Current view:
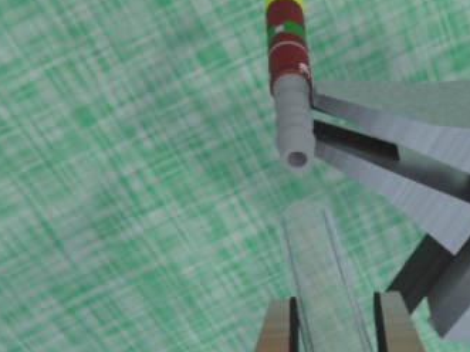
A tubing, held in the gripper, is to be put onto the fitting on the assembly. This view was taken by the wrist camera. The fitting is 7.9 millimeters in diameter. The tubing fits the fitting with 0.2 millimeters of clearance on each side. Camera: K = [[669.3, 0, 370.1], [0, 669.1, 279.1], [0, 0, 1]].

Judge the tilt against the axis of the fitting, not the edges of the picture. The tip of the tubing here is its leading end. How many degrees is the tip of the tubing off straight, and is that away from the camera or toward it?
2.0°, away from the camera

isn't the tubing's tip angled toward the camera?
no

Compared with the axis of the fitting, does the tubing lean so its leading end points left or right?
Left

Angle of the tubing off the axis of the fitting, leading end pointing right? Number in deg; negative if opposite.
-6.5

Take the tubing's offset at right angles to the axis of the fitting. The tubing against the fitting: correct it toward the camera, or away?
toward the camera

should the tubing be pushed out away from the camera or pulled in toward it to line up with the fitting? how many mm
pulled in toward the camera, 6.3 mm

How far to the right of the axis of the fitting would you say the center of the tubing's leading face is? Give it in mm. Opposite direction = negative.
0.2

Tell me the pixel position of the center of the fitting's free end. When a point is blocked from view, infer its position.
[297, 159]

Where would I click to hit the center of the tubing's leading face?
[304, 219]

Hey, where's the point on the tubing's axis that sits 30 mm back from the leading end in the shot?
[335, 340]

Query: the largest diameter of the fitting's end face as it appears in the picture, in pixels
32 px

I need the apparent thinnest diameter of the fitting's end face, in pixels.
25 px

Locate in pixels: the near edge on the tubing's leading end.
[302, 198]

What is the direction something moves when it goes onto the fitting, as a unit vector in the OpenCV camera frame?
[-0.13, -0.76, 0.64]

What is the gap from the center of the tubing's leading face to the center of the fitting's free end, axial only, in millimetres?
10.3 mm

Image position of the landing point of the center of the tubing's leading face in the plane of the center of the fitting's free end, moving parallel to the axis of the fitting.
[300, 183]
